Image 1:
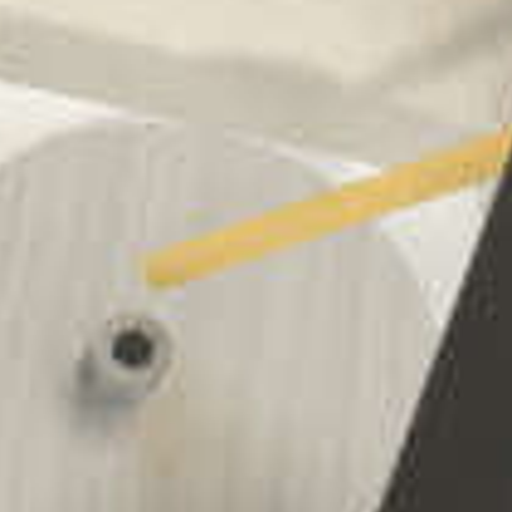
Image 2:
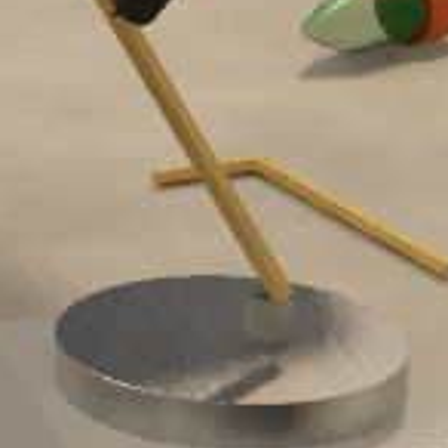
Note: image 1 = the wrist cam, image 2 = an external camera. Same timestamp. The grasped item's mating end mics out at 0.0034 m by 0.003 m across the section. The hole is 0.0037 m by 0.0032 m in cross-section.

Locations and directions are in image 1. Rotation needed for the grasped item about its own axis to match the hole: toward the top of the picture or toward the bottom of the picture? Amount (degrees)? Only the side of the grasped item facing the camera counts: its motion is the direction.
Can't tell exactly from this view: probably between 17 degrees up and 11 degrees down. A closer look or another angle would help.

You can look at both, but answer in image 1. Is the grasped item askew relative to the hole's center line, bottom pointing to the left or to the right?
left

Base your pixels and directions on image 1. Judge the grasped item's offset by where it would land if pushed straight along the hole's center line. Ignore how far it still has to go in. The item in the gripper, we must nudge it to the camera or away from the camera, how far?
To the camera, 5.6 mm.

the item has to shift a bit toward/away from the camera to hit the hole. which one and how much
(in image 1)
toward, 5.6 mm

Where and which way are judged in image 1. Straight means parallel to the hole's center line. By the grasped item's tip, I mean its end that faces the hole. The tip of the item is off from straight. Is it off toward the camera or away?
toward

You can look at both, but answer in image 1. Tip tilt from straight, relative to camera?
12° toward the camera.
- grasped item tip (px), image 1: (155, 272)
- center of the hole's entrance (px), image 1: (133, 349)
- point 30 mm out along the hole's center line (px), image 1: (240, 177)
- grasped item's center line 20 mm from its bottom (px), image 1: (347, 206)
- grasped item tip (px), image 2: (283, 296)
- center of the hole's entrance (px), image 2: (270, 296)
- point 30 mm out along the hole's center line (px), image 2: (281, 75)
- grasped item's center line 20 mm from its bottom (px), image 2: (211, 174)
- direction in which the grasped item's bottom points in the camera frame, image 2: [0.41, 0.69, 0.60]
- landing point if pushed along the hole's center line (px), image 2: (282, 311)
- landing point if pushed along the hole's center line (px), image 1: (148, 283)

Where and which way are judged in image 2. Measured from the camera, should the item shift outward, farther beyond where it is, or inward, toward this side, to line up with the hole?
Outward

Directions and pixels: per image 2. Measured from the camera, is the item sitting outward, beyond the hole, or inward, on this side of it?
Inward
